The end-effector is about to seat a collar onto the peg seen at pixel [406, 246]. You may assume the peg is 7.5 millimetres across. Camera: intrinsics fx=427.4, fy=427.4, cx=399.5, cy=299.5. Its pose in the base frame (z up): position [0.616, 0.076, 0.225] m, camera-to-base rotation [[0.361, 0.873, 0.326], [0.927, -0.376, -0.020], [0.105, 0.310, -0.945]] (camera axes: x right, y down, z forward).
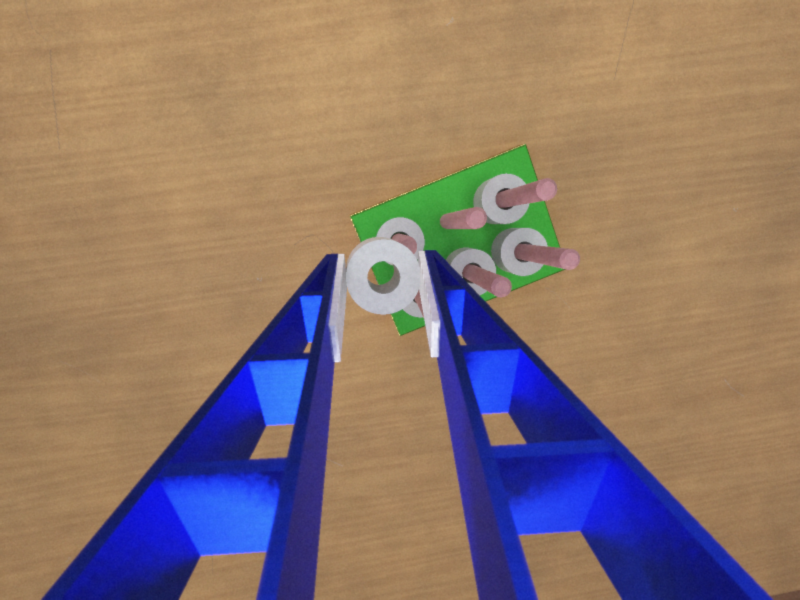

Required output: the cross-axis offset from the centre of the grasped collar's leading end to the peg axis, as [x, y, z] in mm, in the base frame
[-3.6, 11.8, -0.6]
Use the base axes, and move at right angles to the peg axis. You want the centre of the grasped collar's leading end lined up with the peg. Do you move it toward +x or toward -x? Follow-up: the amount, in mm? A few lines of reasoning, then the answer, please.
Move to the right ≈ 9.5 mm, along [0.37, 0.93, 0.06]
Move toward the bottom of the picture ≈ -7.8 mm, along [0.92, -0.37, 0.15]
x: 9.5 × 0.37 + -7.8 × 0.92 = -3.7 mm
So: -x, 3.7 mm
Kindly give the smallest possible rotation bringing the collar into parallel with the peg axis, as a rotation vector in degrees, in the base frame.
[3, -3, 1]
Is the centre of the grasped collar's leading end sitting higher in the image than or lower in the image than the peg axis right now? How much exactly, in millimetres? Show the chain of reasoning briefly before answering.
Leading end at (379, 270), peg at (406, 246)
Gap along the axis ≈ 4.2 mm
Pushed straight on, it lands at (379, 269)
Its miss has a component of 22.5 px toward the bottom of the picture
Scale that way ≈ 2.88 px/mm
Offset = 22.5 / 2.88 = 7.8 mm
So: lower, 7.8 mm
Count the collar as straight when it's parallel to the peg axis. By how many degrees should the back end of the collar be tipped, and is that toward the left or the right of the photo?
4°, toward the left.
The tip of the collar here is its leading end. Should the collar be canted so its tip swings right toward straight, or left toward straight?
Right
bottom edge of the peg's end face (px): (406, 253)
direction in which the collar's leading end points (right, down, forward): [-0.12, -0.19, 0.97]
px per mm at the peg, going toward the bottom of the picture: 2.9
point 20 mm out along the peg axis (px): (410, 249)
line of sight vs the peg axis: 4°
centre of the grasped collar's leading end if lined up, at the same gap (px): (407, 247)
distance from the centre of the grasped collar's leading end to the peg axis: 12.3 mm
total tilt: 5°
